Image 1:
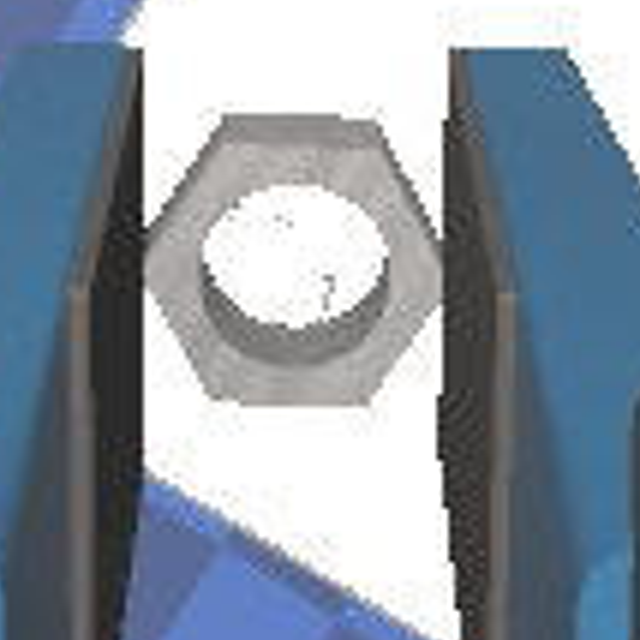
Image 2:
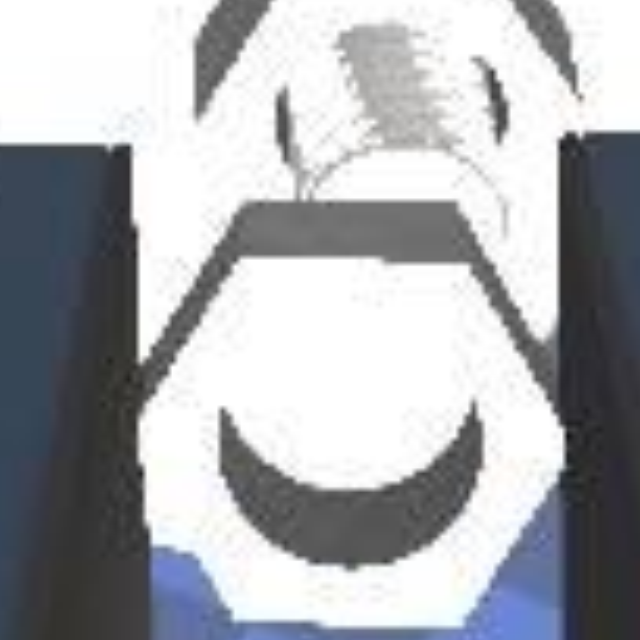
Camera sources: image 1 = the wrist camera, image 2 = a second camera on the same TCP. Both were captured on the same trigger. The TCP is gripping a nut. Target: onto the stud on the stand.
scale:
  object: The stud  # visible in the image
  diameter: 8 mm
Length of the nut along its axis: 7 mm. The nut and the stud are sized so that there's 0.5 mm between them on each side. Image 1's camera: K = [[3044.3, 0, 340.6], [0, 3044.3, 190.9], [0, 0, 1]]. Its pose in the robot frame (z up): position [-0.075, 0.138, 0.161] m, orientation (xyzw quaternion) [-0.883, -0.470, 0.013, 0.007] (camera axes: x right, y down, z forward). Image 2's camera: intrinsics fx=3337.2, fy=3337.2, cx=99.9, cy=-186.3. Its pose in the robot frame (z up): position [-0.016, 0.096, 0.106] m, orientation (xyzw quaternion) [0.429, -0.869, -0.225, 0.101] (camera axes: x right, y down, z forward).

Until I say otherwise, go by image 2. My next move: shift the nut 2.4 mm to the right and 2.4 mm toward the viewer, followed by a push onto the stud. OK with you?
No. Swing the nut's rear end 17° away from the viewer, pivoting on its leading end. Then make that move, and push it straight on.
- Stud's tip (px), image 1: [253, 288]
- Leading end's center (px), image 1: [295, 238]
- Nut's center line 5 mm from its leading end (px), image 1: [295, 267]
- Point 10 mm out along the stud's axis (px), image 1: [243, 289]
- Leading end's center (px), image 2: [347, 369]
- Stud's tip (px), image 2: [402, 232]
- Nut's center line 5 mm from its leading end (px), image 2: [349, 423]
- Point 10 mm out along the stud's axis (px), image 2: [421, 408]
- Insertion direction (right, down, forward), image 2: [0.02, -0.48, 0.88]
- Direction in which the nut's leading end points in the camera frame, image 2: [0.06, -0.20, 0.98]
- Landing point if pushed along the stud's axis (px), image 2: [341, 291]
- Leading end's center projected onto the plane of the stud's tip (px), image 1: [298, 239]
